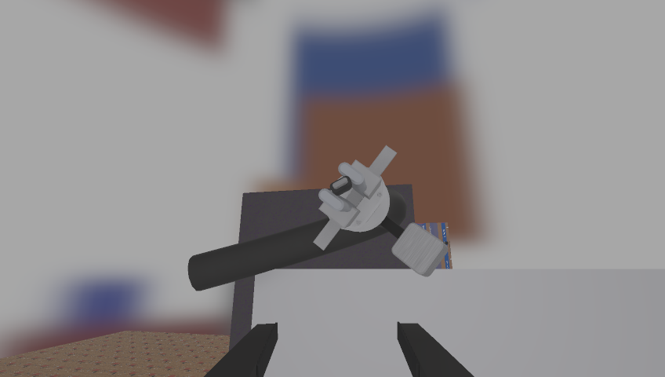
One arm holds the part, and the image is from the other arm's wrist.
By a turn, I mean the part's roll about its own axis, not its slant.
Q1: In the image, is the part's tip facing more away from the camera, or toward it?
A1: toward
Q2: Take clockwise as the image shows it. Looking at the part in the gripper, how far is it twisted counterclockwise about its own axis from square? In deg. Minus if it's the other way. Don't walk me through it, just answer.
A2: -25
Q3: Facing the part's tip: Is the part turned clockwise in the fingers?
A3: yes
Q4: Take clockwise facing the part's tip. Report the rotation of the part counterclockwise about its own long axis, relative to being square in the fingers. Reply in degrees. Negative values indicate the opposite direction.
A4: -25
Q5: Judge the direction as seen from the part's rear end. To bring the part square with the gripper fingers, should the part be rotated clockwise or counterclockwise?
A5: clockwise
